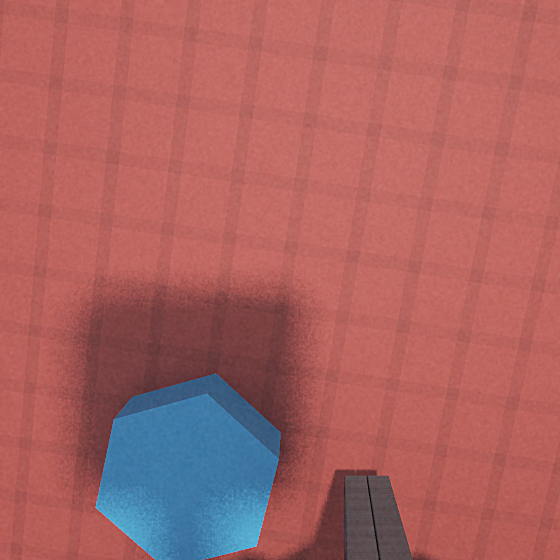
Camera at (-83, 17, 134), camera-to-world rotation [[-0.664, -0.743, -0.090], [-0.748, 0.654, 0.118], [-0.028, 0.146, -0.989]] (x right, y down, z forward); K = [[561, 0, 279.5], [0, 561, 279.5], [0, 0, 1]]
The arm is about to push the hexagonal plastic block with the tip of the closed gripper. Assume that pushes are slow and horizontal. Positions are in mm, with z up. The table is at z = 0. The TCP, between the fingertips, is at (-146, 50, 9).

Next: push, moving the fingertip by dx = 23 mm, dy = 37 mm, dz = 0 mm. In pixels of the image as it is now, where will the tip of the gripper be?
(188, 519)

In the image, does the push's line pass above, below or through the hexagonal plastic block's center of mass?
Below it

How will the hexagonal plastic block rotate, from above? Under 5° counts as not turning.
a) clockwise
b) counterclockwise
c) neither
a

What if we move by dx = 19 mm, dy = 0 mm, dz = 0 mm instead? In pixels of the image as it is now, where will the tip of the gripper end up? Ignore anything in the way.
(312, 434)

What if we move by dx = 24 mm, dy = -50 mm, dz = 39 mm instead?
(538, 316)
